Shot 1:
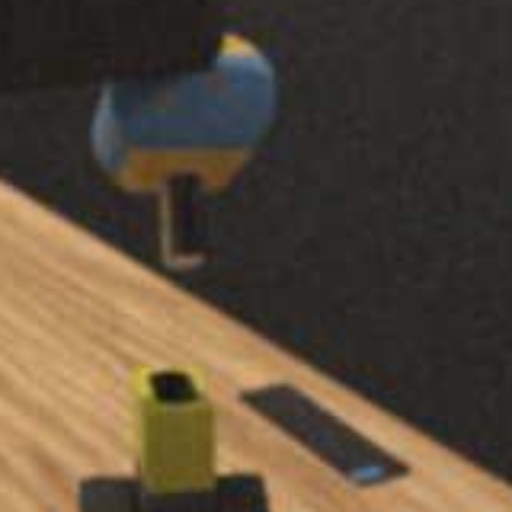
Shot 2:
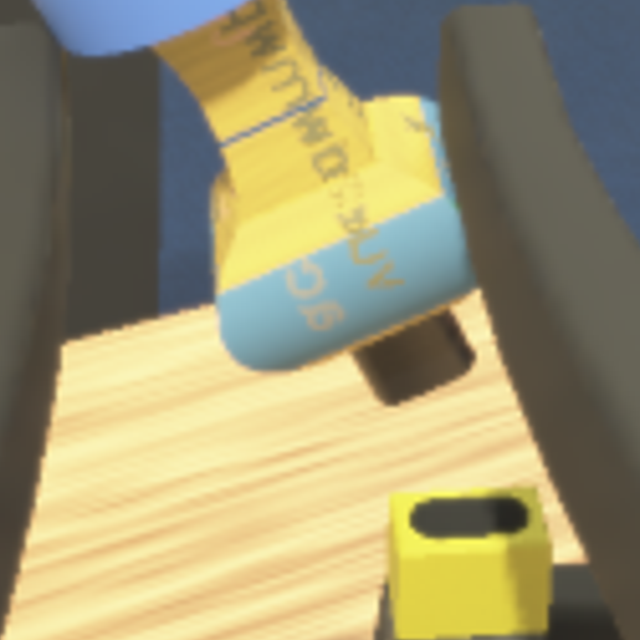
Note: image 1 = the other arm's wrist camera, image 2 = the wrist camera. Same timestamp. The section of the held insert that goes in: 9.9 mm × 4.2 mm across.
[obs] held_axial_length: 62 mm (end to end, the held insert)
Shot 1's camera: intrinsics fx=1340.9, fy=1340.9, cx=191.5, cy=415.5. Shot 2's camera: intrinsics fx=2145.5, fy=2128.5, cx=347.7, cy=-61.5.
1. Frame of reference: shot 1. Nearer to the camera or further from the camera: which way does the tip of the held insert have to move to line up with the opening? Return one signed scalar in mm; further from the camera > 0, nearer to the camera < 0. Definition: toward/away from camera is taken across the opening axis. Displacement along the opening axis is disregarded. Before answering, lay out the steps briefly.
Shot 1: tip at (184, 261), opening at (172, 386)
Shot 2: tip at (427, 378), opening at (469, 516)
Let g be the gap along the axis, d the offset away from shot 1's camera, and s the offset to the right in shot 1
s ≈ 1.5 mm
In shot 1 it looks 15.1 mm out along the axis: 0.92 g + 0.38 d = 15.1
In shot 2 it looks -4.3 mm across the axis (right is positive): -1.0 d - 0.03 s = -4.3
Solving: g = 14.7 mm, d = 4.3 mm
Answer: -4.3
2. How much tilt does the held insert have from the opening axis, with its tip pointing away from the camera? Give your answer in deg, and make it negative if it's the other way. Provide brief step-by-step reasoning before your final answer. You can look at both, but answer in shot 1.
If it were straight, the held insert would be seen about 73° from end-on
It's seen about 98° from end-on
Its rear end leans 98 - 73 = 25° further from the camera, so its tip points nearer to the camera
Answer: -25
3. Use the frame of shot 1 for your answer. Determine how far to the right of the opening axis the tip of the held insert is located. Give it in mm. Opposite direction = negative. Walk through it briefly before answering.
Tip at (184, 261), opening at (172, 386)
Gap along the axis ≈ 14.5 mm
Pushed straight in, it lands at (184, 373)
Its miss has a component of 12.2 px to the right
Scale that way ≈ 8.11 px/mm
Offset = 12.2 / 8.11 = 1.5 mm
Answer: 1.5
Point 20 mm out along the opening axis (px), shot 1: (171, 227)
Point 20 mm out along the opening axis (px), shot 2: (477, 341)
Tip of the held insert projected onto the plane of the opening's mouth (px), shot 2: (423, 503)
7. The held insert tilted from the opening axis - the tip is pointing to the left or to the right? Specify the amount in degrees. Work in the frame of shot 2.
Right, 25°
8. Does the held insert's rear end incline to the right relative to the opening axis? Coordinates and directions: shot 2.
No
